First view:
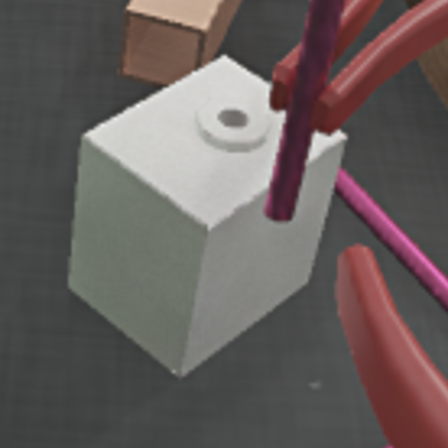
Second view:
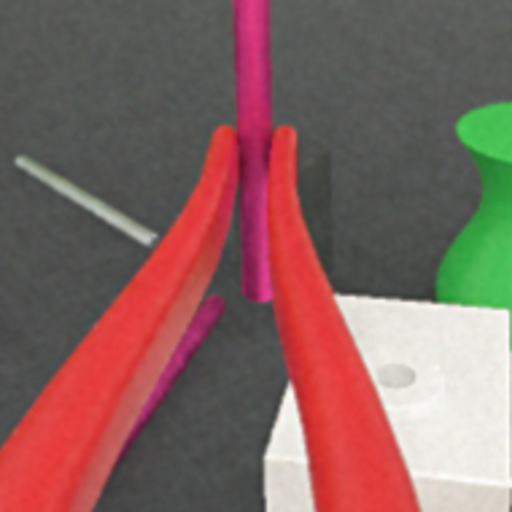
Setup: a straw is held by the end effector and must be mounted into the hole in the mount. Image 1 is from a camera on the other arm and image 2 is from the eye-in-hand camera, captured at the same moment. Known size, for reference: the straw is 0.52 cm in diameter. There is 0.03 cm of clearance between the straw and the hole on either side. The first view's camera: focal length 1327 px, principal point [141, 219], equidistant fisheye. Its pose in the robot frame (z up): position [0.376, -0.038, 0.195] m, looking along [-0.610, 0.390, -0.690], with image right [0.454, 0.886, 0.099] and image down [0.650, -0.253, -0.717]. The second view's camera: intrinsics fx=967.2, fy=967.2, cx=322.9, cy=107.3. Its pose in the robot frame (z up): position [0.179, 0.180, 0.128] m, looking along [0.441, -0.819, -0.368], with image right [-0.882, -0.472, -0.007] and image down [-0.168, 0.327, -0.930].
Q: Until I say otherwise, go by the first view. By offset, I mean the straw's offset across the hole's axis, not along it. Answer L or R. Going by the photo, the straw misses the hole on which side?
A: R
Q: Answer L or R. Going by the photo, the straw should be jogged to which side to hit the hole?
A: L
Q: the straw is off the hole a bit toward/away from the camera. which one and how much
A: toward, 24.9 mm
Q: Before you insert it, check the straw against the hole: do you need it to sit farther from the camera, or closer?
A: Farther
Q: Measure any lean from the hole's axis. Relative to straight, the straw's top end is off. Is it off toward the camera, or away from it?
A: away
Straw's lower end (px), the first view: [278, 212]
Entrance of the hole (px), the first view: [233, 118]
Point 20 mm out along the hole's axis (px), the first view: [250, 30]
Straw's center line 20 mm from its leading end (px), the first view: [300, 119]
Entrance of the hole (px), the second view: [395, 375]
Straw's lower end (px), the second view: [259, 292]
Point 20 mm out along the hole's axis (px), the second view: [398, 251]
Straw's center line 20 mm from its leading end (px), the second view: [256, 179]
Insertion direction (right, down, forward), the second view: [0.01, 0.93, 0.37]
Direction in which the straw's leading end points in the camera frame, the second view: [0.00, 0.92, 0.40]
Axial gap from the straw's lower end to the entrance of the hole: 2.1 mm
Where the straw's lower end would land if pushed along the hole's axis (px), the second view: [260, 303]
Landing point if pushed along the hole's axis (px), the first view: [276, 221]
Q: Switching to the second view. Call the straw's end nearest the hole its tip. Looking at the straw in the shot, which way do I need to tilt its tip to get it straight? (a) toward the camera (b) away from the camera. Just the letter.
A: a
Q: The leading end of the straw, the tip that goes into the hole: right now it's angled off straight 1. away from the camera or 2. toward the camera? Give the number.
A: 1
